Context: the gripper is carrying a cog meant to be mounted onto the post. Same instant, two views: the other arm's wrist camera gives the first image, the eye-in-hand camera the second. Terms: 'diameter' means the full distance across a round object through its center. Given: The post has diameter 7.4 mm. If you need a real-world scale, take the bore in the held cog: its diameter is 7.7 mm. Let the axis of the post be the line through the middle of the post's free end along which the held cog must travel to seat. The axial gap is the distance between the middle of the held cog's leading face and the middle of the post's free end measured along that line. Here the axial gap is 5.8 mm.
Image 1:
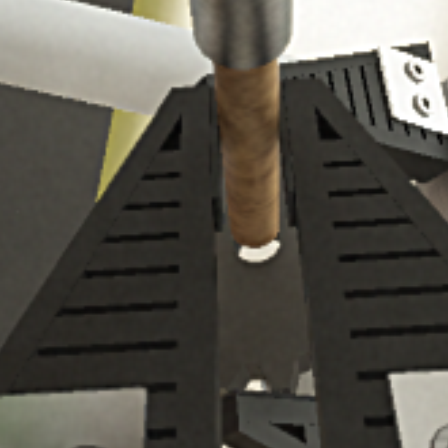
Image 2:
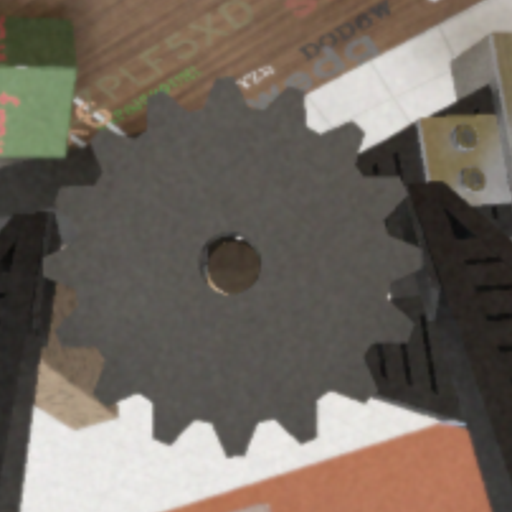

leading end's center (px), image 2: (230, 264)

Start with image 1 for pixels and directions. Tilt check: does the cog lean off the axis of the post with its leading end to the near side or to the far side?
near side
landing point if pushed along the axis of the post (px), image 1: (255, 221)
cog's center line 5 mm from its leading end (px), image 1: (259, 249)
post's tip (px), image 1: (254, 225)
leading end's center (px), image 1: (255, 237)

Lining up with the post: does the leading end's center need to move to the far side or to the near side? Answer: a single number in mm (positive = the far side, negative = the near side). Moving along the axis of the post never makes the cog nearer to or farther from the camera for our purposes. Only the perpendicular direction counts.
-0.7

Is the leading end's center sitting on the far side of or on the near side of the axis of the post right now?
far side
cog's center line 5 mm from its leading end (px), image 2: (230, 263)
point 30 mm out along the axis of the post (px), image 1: (258, 298)
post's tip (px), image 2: (234, 268)
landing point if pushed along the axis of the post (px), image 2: (229, 269)
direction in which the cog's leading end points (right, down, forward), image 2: [0.07, 0.11, 0.99]
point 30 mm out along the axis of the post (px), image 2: (242, 235)

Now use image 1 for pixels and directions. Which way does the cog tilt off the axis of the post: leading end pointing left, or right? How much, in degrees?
left, 5 degrees

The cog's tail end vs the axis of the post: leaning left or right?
right
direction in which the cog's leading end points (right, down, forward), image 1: [-0.15, -0.53, -0.83]

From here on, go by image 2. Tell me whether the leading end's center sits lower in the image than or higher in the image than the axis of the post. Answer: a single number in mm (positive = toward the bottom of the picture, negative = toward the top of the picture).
0.2
